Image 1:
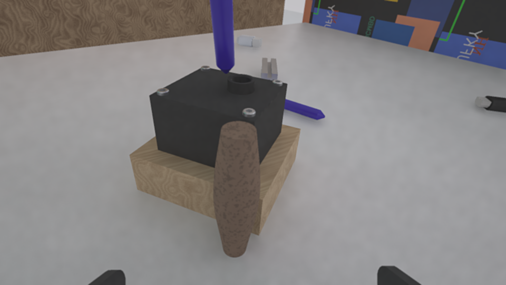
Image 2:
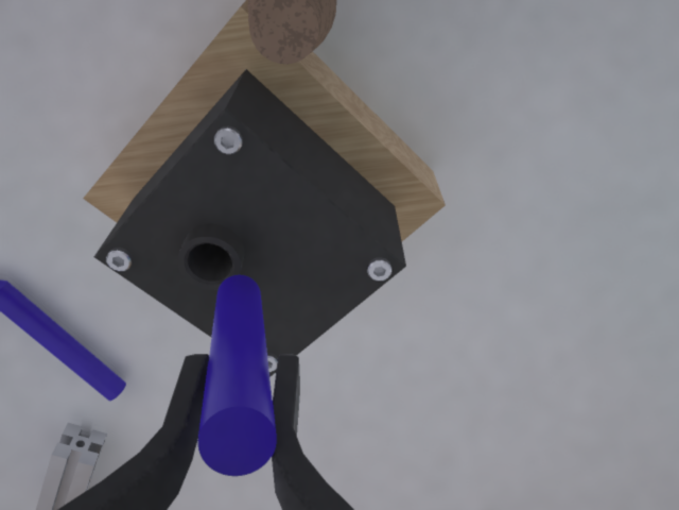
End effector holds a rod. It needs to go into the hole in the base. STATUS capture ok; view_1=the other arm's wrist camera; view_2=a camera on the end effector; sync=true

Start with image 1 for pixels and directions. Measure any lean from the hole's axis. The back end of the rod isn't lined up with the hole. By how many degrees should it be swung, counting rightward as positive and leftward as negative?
+3°
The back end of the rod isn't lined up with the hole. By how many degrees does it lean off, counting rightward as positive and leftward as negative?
-3°
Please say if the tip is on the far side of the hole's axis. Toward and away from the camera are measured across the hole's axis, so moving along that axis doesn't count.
Yes
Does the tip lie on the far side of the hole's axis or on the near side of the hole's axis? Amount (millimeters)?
Far side, 3.4 mm
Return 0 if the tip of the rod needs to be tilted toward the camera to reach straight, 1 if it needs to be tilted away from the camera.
0
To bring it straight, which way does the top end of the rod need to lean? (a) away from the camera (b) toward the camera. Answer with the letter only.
a
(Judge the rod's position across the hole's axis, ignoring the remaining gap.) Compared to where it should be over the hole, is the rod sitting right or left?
left
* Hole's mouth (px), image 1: (241, 78)
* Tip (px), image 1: (226, 72)
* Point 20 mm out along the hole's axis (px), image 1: (242, 44)
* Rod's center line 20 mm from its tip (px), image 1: (224, 43)
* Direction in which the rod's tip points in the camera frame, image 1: [-0.02, 0.59, 0.80]
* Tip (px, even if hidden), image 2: (239, 288)
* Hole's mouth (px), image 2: (209, 264)
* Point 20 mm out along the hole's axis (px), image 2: (193, 309)
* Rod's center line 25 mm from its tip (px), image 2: (238, 319)
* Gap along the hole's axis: 2.2 mm
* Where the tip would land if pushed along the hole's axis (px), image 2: (240, 283)
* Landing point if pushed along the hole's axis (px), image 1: (226, 76)
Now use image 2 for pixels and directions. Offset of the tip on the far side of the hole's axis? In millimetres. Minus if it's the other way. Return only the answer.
3.4
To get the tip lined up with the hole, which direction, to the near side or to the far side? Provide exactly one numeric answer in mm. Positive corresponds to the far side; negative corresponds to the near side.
-3.4
